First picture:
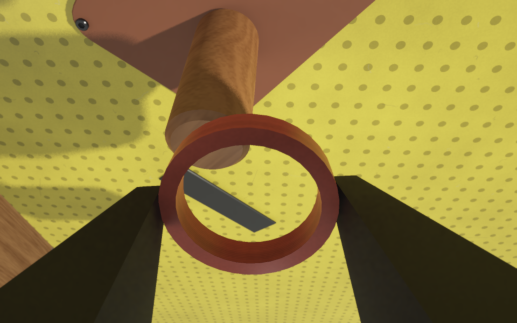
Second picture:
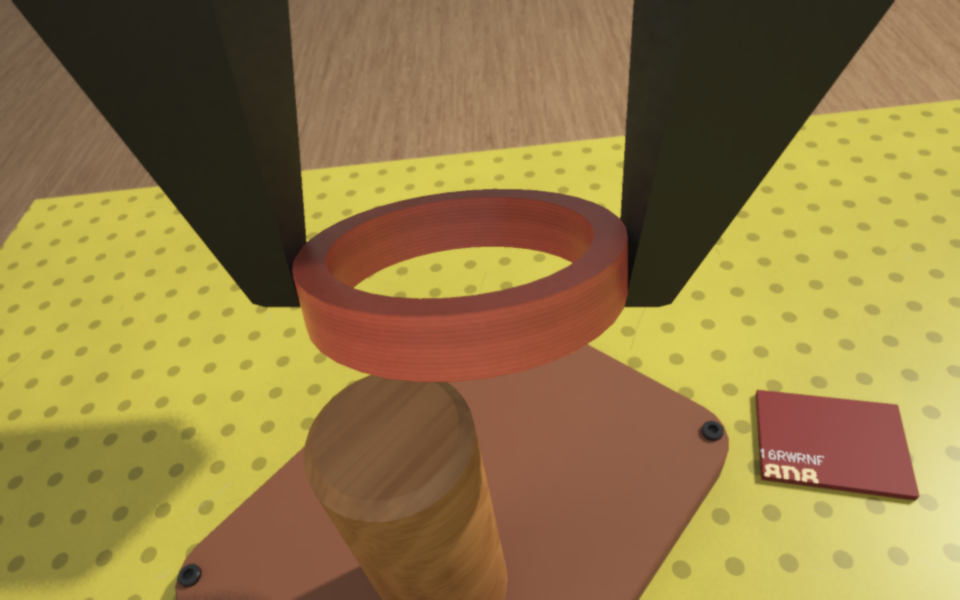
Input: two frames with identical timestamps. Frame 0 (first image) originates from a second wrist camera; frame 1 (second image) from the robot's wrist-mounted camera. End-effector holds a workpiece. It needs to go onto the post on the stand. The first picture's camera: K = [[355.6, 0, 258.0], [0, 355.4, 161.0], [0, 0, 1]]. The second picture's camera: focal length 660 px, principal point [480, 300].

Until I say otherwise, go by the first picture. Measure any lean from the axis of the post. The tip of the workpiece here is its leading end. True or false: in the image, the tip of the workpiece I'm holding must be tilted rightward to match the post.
False
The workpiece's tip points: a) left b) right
b
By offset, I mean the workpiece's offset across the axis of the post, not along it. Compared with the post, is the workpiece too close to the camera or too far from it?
Too close
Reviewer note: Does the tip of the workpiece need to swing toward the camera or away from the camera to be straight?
The tip needs to swing 20° toward the camera.
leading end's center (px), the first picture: [250, 190]
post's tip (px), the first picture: [206, 146]
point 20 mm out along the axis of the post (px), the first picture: [195, 205]
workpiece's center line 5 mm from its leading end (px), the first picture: [249, 203]
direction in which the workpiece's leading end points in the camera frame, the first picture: [0.03, -0.49, 0.87]
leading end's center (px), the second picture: [465, 295]
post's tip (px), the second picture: [385, 431]
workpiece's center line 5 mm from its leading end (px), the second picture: [461, 258]
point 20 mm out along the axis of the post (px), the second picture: [349, 341]
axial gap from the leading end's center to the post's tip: 19.5 mm
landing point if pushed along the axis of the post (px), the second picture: [483, 386]
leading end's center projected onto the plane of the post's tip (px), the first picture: [254, 132]
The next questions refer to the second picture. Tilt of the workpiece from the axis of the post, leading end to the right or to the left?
left
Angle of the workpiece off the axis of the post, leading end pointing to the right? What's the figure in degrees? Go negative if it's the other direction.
-6
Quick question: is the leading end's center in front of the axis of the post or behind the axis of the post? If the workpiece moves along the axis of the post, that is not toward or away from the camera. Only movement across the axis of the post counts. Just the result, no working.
behind
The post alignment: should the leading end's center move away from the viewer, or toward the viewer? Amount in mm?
2.4 mm toward
